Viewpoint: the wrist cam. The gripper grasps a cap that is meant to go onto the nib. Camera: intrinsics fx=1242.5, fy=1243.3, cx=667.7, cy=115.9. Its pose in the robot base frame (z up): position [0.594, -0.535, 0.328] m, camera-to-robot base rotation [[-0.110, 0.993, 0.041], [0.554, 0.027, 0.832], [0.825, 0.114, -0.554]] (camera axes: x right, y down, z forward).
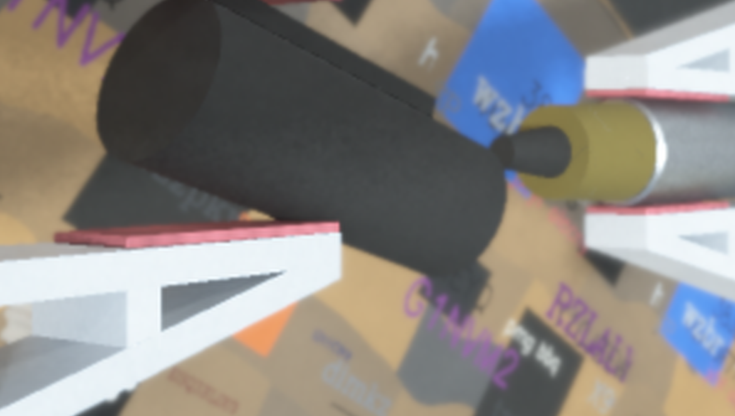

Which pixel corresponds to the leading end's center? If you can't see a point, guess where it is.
[452, 208]
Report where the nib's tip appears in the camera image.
[501, 152]
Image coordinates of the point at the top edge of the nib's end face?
[500, 135]
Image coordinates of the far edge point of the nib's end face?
[488, 152]
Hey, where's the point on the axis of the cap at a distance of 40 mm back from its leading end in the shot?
[188, 89]
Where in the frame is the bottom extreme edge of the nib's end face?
[501, 169]
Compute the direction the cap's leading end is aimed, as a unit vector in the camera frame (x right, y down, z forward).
[0.51, 0.35, 0.79]
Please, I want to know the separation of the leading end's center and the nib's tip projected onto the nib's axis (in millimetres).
10.5 mm
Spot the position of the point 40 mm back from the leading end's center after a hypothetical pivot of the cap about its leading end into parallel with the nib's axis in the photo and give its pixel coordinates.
[175, 226]
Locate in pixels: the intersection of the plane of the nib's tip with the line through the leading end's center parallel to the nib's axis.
[505, 205]
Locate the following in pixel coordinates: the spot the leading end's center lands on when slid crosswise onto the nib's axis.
[448, 152]
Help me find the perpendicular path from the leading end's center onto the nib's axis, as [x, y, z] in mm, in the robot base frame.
[-6.8, -0.1, -1.6]
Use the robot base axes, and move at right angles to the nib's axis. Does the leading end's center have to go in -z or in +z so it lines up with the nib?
-z
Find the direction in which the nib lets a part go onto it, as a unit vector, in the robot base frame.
[0.00, 1.00, -0.05]
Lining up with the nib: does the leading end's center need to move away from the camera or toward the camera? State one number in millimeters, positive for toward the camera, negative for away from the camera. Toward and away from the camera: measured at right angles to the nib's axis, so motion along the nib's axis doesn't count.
-0.5
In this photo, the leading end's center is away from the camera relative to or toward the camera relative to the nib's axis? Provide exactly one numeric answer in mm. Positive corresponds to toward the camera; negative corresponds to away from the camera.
0.5
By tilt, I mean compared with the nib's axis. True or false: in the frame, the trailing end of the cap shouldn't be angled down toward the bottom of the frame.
False
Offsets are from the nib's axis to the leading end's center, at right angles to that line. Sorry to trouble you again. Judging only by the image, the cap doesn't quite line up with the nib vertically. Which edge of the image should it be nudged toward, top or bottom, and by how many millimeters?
Top, 7.0 mm
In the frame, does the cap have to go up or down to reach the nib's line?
It has to go up in the frame.
